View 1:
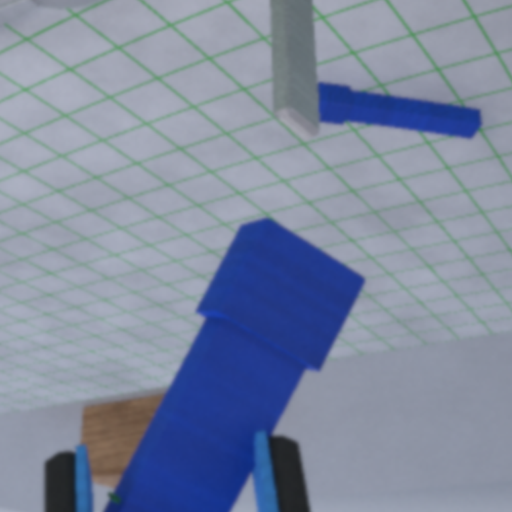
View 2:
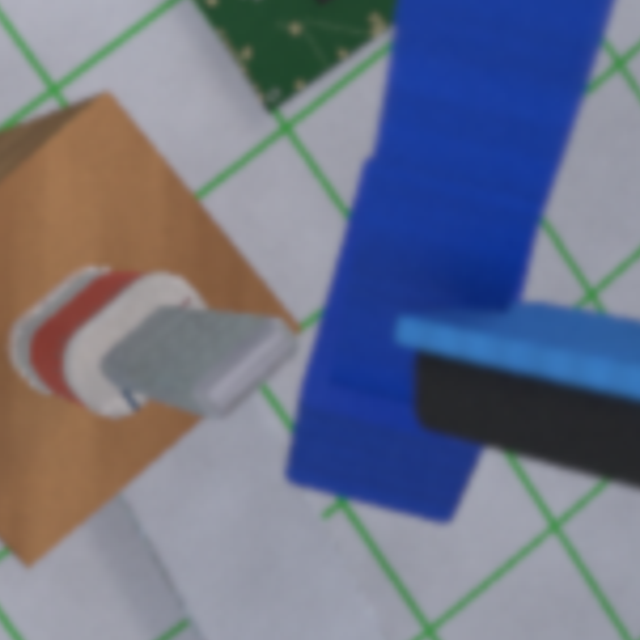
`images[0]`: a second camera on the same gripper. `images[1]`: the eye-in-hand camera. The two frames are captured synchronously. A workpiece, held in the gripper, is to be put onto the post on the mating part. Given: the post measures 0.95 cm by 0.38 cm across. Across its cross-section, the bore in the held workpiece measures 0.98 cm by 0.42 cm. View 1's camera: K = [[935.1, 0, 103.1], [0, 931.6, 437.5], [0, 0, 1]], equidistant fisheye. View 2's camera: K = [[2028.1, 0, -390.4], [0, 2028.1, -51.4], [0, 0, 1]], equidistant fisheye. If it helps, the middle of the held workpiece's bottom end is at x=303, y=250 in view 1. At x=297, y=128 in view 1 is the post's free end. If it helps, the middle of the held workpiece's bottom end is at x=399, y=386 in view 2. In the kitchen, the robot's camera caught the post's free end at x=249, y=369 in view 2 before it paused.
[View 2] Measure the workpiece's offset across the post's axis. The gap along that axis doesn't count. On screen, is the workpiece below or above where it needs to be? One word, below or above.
above
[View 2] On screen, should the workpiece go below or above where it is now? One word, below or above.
below
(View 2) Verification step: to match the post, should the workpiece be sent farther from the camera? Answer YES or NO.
NO
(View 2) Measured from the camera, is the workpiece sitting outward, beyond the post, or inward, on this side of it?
Outward
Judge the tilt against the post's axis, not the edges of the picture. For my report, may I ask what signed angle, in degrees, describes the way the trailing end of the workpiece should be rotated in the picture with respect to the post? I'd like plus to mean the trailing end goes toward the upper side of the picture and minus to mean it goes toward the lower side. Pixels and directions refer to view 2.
-21.9°
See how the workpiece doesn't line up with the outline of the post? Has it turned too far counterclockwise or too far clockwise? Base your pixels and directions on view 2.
counterclockwise
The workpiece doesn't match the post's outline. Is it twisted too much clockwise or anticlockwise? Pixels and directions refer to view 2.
anticlockwise
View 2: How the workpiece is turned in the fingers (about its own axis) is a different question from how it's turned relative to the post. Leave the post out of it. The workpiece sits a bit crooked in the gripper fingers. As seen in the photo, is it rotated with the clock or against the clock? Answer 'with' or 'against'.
with
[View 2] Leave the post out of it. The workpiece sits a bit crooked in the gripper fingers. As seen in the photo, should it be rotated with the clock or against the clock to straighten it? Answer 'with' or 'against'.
against
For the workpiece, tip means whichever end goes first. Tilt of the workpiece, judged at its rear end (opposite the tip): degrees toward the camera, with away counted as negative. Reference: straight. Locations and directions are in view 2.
18.6°
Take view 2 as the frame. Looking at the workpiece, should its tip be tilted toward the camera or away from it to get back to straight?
toward
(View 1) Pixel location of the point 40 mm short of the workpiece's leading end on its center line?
x=175, y=494
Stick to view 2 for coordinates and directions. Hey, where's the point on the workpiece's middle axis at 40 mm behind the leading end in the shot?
x=478, y=95
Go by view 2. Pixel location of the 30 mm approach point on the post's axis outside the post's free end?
x=372, y=395
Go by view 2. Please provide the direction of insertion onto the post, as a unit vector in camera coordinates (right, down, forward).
[0.04, 0.14, 0.99]
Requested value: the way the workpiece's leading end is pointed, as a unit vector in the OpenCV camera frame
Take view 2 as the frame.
[0.24, 0.55, 0.80]
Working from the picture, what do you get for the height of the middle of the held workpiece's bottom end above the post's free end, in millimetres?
23.8 mm
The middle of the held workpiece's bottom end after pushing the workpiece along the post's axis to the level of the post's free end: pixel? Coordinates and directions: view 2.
x=298, y=367
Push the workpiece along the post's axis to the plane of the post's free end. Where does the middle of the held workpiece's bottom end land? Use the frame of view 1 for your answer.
x=299, y=114
